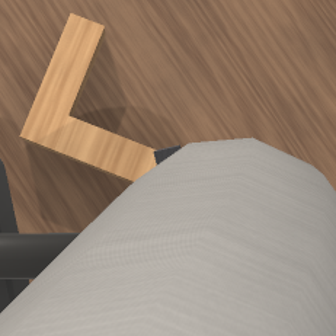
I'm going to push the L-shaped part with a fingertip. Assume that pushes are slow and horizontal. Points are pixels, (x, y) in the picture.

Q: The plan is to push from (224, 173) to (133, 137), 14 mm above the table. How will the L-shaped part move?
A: It slides along with almost no turn.

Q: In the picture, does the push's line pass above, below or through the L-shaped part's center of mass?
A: Through it

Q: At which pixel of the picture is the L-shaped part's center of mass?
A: (88, 118)

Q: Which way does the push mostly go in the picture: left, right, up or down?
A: left
